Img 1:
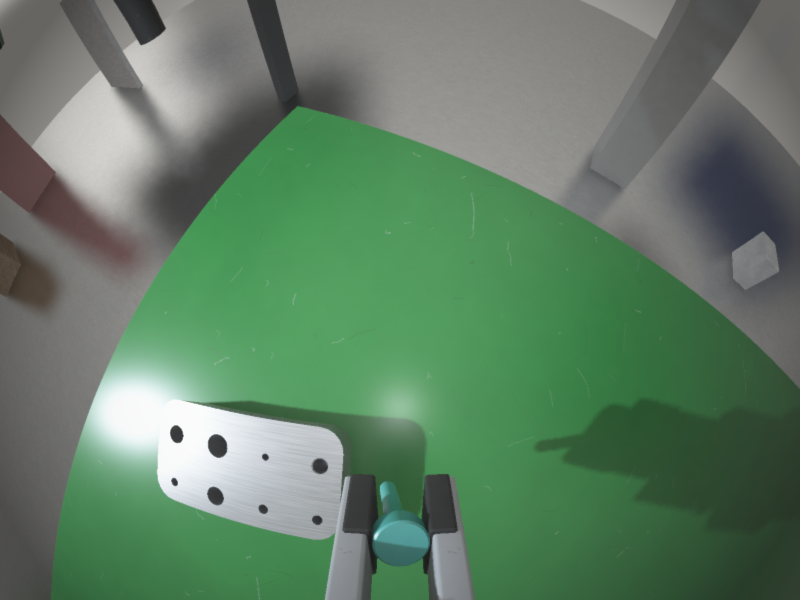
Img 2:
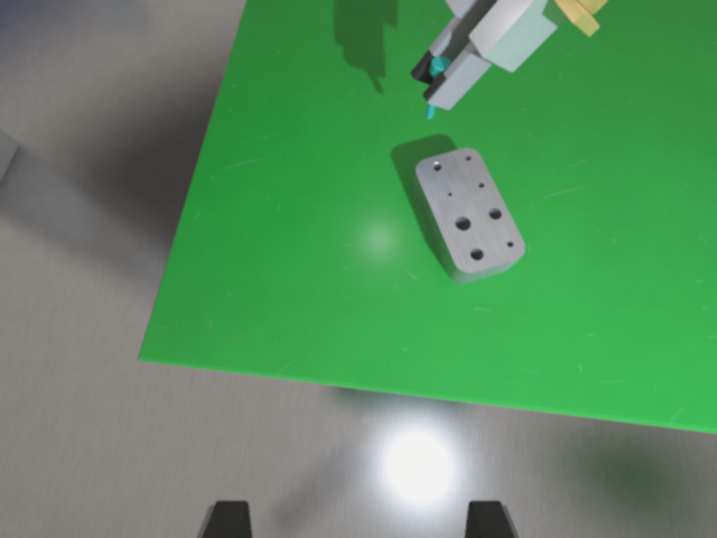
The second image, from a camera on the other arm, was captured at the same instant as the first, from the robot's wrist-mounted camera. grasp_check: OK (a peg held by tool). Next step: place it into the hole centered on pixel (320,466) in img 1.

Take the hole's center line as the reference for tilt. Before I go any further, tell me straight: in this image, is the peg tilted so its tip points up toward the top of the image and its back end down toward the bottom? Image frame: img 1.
Yes
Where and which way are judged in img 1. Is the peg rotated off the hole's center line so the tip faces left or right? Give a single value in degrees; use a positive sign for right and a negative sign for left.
-6
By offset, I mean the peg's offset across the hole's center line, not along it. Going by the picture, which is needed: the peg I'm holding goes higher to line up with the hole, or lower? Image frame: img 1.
higher
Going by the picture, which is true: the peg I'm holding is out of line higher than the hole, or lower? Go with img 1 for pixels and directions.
lower
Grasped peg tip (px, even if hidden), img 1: (387, 487)
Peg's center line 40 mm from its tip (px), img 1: (401, 542)
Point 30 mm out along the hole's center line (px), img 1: (298, 481)
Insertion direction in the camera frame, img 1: [0.00, 0.33, 0.95]
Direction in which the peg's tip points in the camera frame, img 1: [-0.11, 0.23, 0.97]
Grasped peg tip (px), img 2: (428, 116)
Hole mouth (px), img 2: (437, 166)
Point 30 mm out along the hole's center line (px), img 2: (445, 140)
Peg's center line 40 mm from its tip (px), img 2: (441, 64)
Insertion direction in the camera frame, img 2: [0.02, 0.34, 0.94]
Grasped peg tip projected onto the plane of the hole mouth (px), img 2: (424, 136)
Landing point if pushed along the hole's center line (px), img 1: (389, 475)
